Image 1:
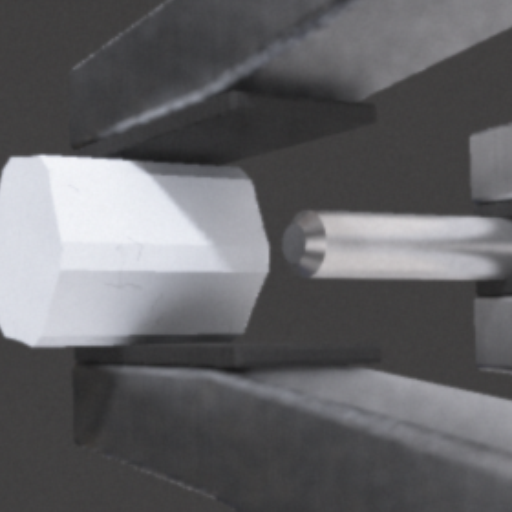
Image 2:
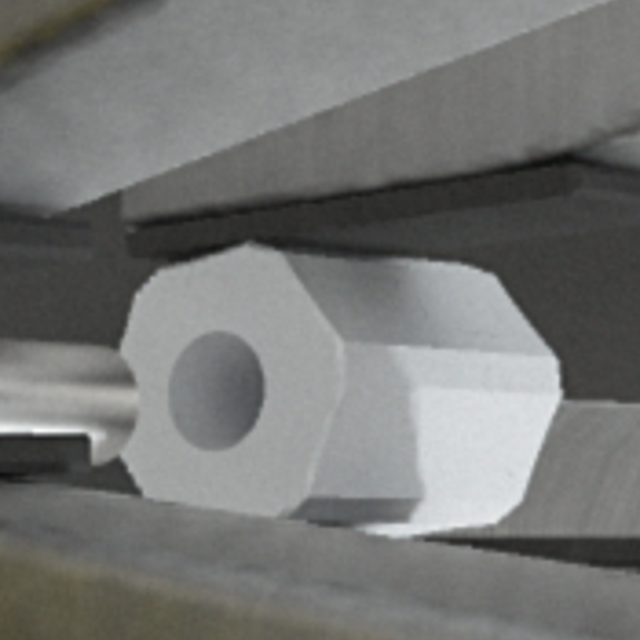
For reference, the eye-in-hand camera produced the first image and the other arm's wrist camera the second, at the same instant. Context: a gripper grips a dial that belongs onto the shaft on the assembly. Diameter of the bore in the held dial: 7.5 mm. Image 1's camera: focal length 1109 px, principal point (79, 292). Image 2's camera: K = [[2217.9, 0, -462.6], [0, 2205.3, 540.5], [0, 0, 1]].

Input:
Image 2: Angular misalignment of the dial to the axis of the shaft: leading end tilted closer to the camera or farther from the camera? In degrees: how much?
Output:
0°
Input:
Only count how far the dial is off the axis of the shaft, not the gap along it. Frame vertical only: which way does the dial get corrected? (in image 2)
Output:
Toward the bottom
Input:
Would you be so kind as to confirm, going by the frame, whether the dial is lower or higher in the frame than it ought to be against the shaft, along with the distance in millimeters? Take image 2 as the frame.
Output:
Higher, 1 mm
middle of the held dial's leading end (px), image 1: (218, 253)
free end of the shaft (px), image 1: (293, 243)
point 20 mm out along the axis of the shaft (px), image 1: (124, 239)
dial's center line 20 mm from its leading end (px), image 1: (36, 249)
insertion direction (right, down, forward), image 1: [0.91, 0.00, 0.41]
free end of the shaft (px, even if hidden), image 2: (109, 406)
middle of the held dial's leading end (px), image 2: (215, 391)
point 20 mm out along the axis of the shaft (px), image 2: (325, 416)
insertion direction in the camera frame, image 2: [-0.84, 0.00, -0.55]
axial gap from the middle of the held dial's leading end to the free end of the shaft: 9 mm
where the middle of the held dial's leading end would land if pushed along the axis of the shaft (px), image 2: (110, 385)
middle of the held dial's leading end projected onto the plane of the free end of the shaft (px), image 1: (294, 255)
